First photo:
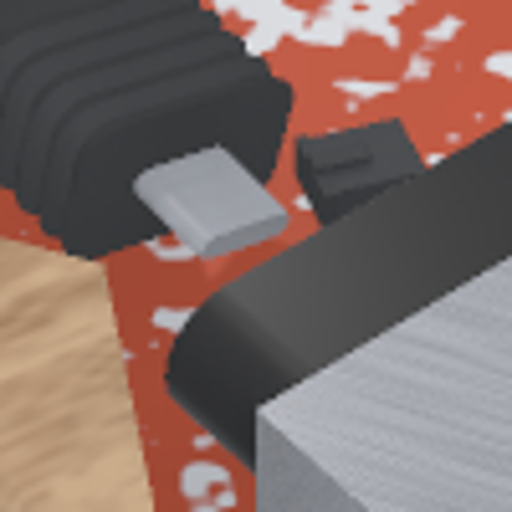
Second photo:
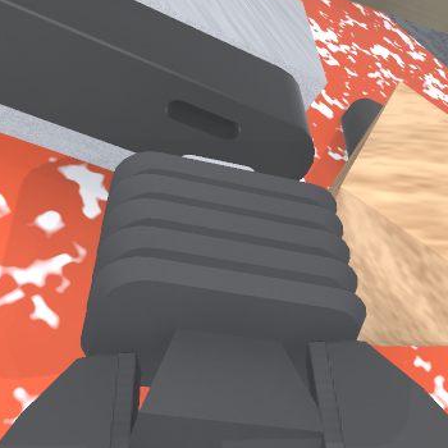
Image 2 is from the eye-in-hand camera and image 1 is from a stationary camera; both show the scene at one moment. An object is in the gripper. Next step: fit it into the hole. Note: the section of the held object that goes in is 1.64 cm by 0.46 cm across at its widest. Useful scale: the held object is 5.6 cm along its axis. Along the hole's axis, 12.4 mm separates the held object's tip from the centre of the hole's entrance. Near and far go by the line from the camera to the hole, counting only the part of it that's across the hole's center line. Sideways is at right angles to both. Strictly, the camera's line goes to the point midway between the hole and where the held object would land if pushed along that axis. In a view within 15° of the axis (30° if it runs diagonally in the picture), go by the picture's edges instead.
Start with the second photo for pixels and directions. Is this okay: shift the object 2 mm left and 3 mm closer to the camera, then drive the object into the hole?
Not yet. Swing the object's back end 4 degrees farther from the camera, pivoting on its tip. Roll it 12 degrees clockwise, as seen from its back end. Then make that move, and push it straight in.

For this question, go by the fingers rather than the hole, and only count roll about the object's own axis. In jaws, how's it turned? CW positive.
+17°
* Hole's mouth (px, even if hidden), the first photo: (320, 267)
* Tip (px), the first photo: (245, 236)
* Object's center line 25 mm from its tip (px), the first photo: (142, 132)
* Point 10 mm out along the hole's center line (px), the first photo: (275, 228)
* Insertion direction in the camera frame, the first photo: [0.62, 0.53, -0.58]
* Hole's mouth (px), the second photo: (203, 120)
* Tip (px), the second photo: (216, 169)
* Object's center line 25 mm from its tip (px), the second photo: (220, 261)
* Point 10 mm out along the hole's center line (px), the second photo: (204, 151)
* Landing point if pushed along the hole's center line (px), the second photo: (214, 130)
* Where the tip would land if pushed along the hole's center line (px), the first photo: (302, 284)

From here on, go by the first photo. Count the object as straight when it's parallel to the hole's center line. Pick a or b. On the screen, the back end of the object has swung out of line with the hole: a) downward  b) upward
b

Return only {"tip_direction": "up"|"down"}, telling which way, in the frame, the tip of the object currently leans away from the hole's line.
{"tip_direction": "down"}
